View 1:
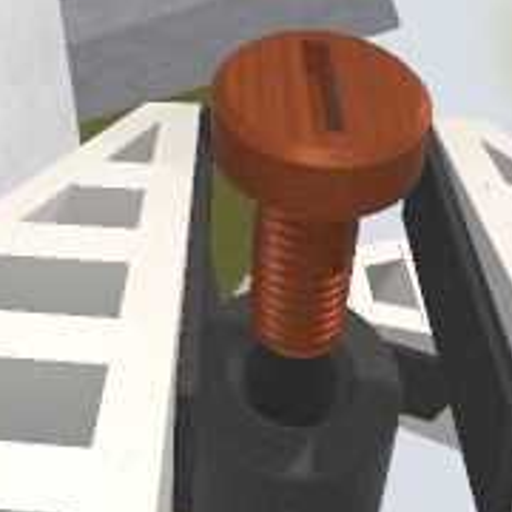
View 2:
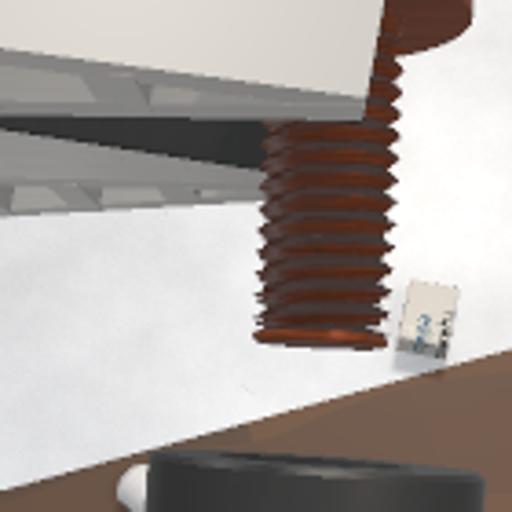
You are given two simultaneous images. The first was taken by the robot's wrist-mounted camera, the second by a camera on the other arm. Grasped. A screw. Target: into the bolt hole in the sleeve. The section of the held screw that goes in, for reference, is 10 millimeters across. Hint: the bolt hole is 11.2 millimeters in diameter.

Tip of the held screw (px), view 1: (295, 319)
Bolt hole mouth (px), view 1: (291, 371)
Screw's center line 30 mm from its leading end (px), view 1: (321, 85)
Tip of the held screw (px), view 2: (319, 345)
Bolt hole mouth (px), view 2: (313, 461)
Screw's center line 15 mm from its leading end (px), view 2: (330, 137)
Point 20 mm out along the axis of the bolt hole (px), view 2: (328, 181)
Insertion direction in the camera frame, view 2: [-0.06, 1.00, -0.06]
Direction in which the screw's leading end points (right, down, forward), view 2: [-0.06, 1.00, -0.06]
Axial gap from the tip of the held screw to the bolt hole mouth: 8.2 mm
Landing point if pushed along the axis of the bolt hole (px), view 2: (313, 461)
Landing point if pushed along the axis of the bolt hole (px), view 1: (290, 371)
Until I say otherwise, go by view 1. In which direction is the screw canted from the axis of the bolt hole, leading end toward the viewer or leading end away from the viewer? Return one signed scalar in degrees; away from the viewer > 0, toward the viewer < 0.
0
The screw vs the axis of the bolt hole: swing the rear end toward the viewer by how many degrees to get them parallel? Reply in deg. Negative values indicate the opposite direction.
0
